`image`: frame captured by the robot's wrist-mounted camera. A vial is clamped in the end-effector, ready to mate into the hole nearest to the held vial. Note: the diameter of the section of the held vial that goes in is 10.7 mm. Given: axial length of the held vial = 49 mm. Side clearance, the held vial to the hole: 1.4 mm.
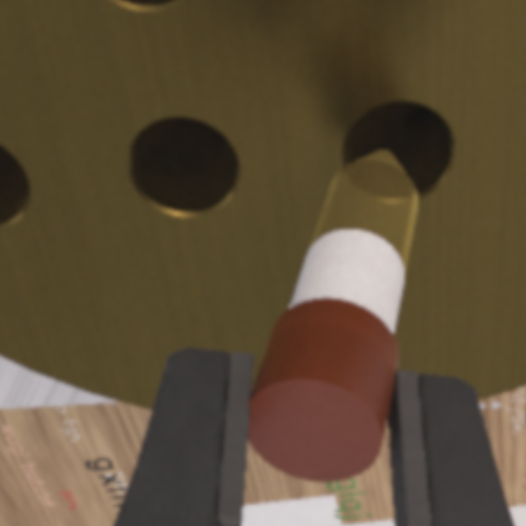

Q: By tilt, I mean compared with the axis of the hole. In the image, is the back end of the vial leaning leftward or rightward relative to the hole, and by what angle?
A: Leftward, 10°
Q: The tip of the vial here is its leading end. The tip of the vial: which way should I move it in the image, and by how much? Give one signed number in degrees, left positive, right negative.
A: 10°
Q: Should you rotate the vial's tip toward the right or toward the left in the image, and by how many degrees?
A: Toward the left, 10°
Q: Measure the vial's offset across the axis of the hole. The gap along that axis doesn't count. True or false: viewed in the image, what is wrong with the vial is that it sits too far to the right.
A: False
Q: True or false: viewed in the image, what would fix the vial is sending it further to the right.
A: True
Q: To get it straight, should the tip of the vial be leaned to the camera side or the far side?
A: Lean it 2° to the camera side.
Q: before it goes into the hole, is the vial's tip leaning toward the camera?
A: no
